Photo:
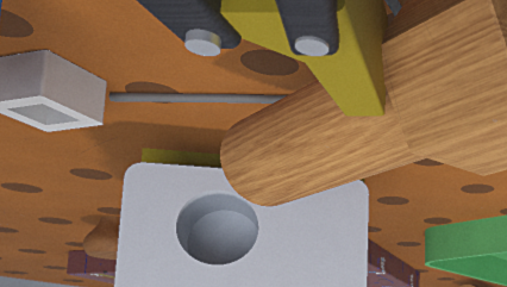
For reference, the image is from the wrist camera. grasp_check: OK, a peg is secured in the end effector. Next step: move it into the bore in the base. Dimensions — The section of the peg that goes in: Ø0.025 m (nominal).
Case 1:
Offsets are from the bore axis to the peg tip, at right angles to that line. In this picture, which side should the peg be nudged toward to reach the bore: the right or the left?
It should be nudged toward the left.
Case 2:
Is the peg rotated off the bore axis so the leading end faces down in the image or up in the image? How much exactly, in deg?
up, 1°
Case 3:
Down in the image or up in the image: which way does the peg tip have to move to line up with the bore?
down
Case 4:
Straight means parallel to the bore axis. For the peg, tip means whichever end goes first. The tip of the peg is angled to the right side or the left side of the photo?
It is angled to the left side.
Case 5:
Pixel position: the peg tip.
(264, 161)
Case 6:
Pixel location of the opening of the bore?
(218, 227)
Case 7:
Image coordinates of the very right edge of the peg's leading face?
(304, 171)
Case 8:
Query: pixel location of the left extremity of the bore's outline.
(176, 224)
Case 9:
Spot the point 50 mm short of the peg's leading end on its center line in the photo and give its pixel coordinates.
(373, 116)
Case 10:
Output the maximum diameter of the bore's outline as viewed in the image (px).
83 px
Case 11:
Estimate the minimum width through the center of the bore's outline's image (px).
75 px
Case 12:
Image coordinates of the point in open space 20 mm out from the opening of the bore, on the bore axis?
(211, 212)
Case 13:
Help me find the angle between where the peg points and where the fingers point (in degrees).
47°
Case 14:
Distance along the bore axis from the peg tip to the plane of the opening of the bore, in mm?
Unclear from nearly end-on: about 40 to 65 mm. A side view would settle it.
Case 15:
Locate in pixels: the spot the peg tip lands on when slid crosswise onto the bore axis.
(202, 189)
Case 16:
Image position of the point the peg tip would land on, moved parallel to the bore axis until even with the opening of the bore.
(268, 203)
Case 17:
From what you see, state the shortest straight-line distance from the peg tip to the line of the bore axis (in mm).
17.8 mm
